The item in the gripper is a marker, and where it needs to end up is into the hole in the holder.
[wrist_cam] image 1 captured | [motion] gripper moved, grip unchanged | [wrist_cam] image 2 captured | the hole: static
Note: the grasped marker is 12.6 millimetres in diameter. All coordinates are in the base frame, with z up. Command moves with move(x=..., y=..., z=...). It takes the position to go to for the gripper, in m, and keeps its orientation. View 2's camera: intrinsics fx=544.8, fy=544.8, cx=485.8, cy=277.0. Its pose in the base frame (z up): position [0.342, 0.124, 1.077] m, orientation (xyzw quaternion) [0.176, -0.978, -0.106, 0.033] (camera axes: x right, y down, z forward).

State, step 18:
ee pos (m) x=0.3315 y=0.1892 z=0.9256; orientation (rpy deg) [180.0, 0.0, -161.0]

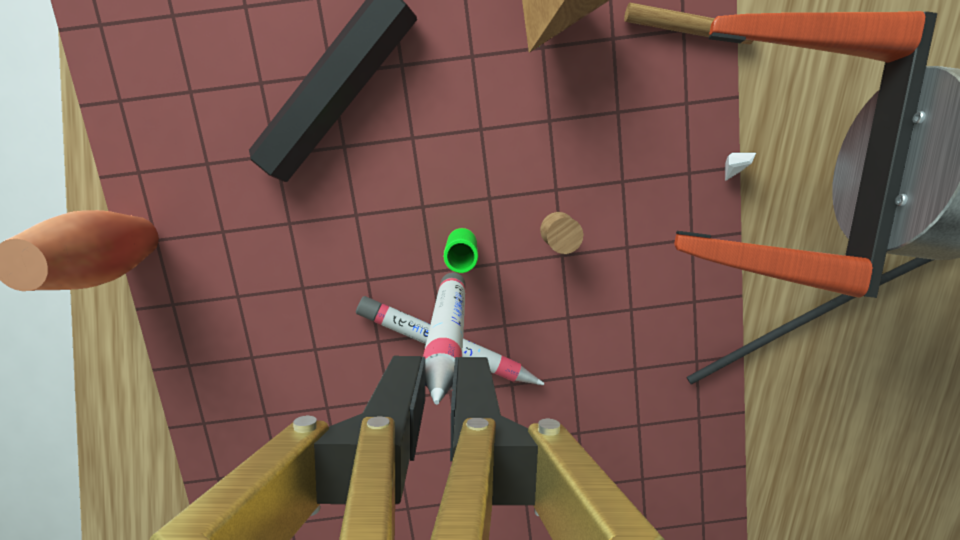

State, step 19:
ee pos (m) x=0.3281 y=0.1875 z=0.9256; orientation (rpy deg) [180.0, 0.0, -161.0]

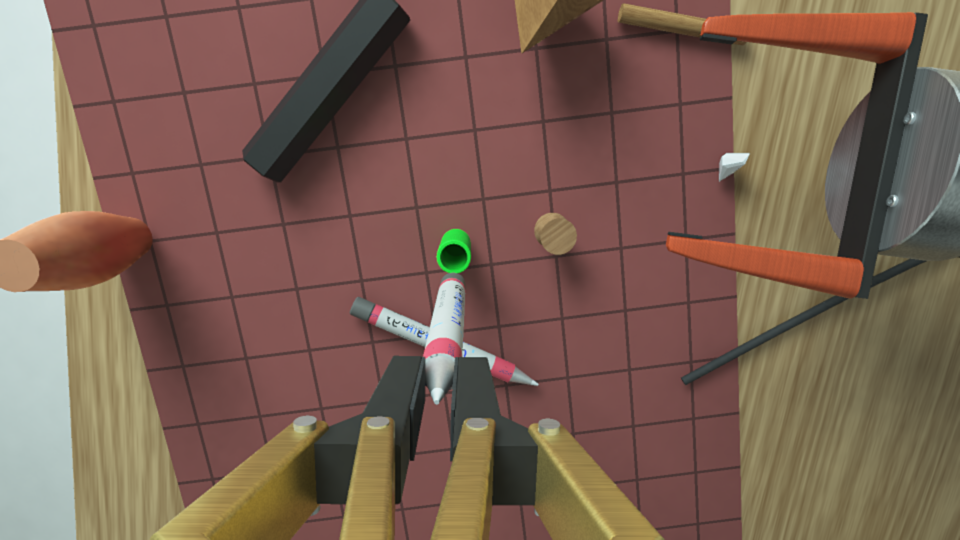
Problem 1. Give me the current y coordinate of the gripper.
0.1875
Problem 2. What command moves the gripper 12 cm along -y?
move(x=0.3281, y=0.0675, z=0.9256)
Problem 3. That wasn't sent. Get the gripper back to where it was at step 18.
move(x=0.3315, y=0.1892, z=0.9256)
